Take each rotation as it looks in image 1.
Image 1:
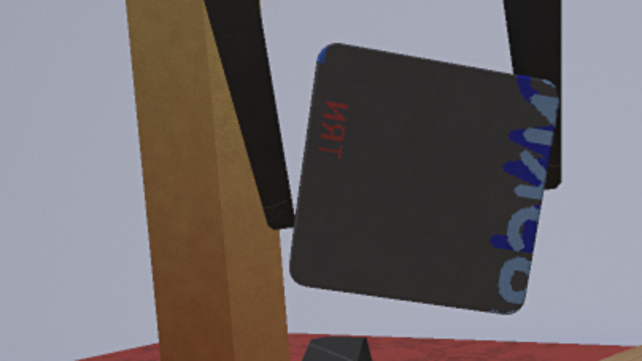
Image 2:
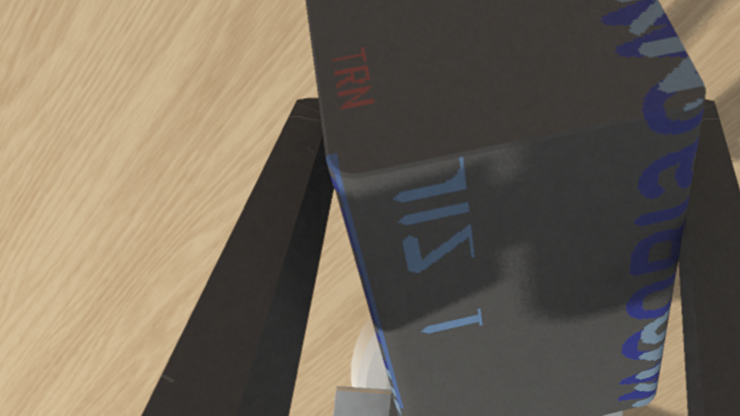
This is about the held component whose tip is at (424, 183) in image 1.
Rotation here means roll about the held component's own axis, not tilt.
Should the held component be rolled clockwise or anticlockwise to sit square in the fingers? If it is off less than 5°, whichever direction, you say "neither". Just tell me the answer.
Anticlockwise
